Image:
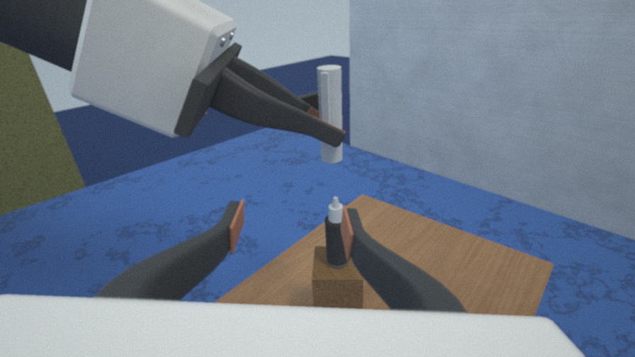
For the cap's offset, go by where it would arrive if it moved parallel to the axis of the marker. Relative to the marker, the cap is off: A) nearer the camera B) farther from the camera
B
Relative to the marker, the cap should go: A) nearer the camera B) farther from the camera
A
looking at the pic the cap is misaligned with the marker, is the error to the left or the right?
to the left
